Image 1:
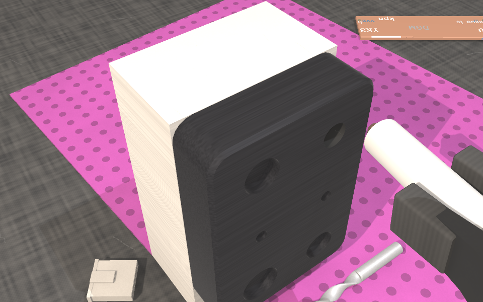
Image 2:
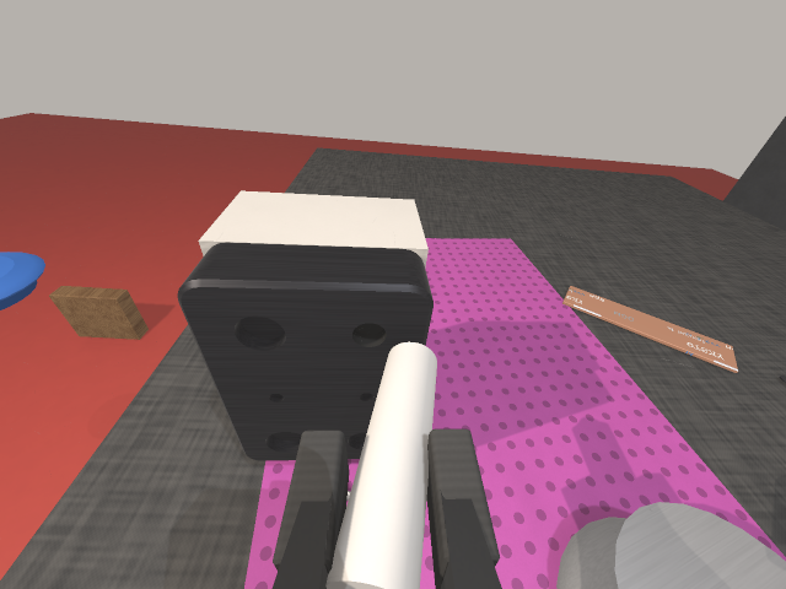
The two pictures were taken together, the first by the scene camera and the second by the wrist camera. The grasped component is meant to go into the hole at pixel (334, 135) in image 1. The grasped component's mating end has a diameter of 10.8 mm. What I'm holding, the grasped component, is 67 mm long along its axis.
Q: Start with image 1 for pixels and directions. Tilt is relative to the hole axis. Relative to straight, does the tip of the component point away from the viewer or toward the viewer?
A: away
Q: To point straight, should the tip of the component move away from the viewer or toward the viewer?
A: toward
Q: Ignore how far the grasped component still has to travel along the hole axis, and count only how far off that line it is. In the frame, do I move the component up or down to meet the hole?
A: down
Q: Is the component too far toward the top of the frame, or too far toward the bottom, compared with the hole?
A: Too far toward the top
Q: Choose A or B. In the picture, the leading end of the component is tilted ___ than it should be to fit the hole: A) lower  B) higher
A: B
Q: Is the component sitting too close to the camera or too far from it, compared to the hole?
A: Too far
